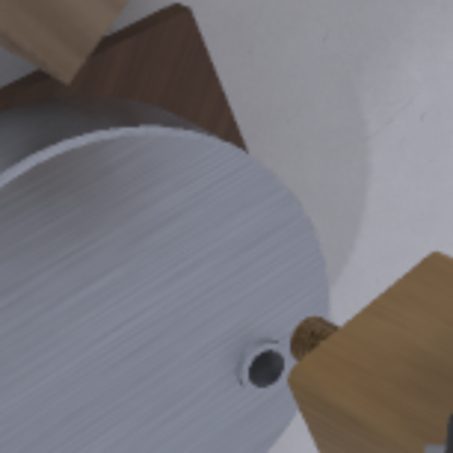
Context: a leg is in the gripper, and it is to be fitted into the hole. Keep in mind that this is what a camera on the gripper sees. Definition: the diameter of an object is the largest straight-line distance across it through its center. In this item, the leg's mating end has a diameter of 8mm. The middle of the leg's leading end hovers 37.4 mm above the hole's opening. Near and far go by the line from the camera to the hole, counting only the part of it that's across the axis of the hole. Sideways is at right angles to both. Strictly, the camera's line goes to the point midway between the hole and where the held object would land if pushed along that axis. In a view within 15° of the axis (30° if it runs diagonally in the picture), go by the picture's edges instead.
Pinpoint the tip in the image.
(308, 338)
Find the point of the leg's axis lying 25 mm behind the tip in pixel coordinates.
(423, 401)
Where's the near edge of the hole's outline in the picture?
(253, 359)
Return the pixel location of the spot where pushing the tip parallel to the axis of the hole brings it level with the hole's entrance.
(185, 254)
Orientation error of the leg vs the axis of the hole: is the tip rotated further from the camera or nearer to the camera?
Nearer
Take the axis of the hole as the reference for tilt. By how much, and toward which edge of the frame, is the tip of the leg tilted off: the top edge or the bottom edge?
5° toward the bottom edge
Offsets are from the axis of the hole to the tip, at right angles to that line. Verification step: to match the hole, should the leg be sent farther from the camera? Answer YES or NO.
YES
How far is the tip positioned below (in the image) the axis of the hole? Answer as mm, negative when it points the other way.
-8.7
